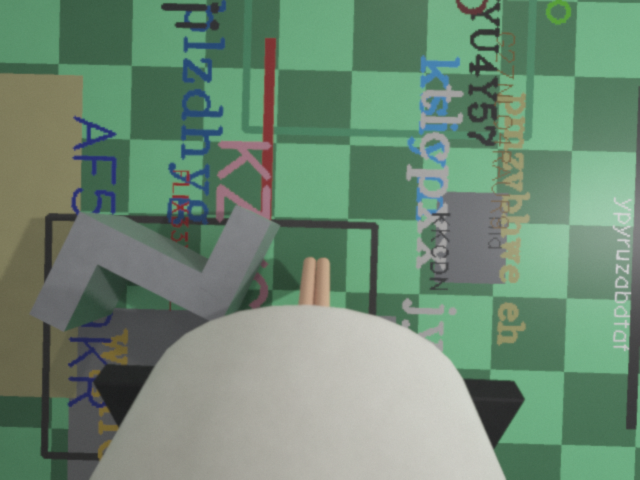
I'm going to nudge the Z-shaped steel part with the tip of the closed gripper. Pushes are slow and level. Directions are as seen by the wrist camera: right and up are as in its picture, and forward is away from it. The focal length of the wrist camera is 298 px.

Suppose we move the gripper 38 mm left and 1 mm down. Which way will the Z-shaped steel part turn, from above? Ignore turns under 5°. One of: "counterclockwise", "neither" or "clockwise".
neither

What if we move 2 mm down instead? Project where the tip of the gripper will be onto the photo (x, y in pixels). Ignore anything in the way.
(316, 278)

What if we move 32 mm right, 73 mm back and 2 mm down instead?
(463, 323)
